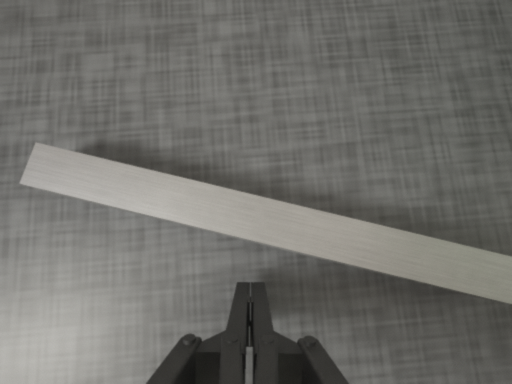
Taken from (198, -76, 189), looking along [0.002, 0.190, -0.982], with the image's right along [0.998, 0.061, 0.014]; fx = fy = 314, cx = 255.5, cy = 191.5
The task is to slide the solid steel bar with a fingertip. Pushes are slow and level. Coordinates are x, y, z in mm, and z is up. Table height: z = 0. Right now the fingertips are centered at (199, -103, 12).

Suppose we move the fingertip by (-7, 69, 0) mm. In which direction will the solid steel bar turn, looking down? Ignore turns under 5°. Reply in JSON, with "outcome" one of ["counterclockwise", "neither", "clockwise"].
{"outcome": "clockwise"}
